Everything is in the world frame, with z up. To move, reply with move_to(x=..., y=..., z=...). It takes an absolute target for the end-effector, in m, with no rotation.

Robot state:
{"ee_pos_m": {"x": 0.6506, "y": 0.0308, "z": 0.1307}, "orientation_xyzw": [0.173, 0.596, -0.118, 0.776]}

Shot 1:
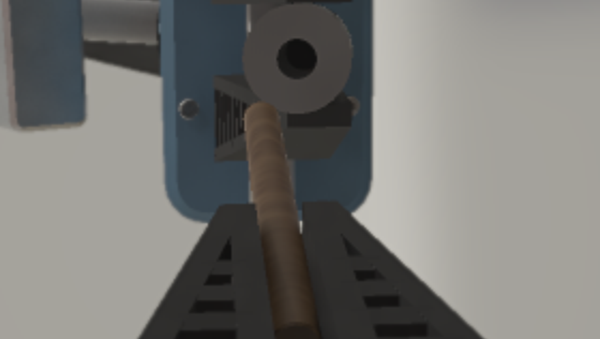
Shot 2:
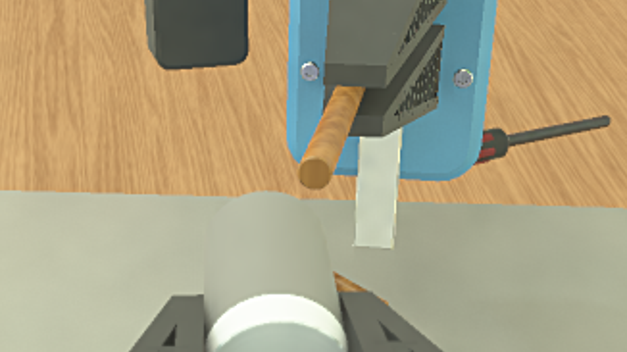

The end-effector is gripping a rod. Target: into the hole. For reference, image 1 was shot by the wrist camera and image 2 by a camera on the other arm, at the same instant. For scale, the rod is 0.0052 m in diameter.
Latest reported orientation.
[0.173, 0.596, -0.118, 0.776]
